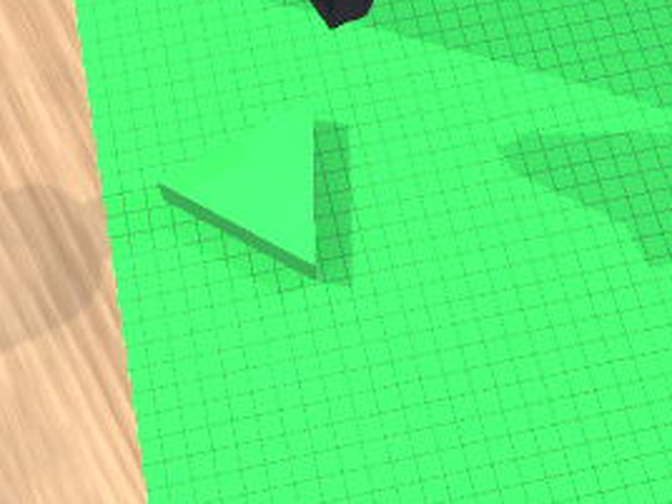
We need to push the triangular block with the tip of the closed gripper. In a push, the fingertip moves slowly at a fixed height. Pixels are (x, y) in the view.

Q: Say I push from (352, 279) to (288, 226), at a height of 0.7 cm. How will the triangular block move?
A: It slides, and turns clockwise by about 30° (seen from above).
